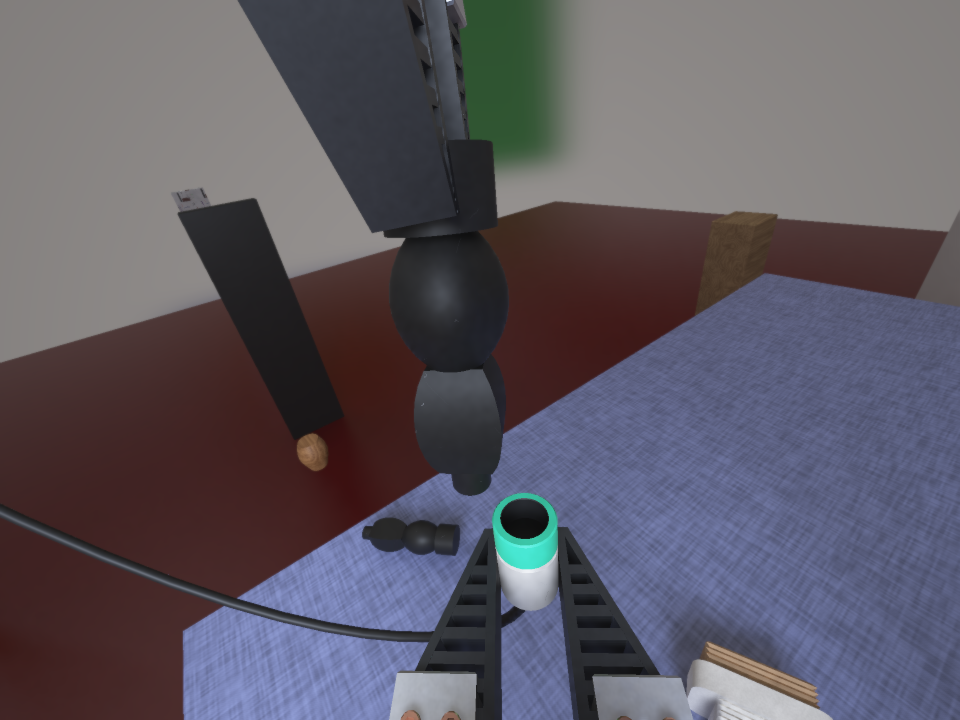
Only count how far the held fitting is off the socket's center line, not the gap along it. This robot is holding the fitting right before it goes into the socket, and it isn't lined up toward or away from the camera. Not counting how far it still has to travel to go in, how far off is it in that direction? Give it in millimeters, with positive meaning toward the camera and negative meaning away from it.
-8.7 mm
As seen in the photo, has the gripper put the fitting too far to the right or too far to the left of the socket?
It has put it too far to the left.
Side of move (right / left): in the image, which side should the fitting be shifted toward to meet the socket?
Right
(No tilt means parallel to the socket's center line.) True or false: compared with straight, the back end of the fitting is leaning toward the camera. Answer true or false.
false
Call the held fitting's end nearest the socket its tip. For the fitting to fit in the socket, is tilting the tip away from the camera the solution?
Yes
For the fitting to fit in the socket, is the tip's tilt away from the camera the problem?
No
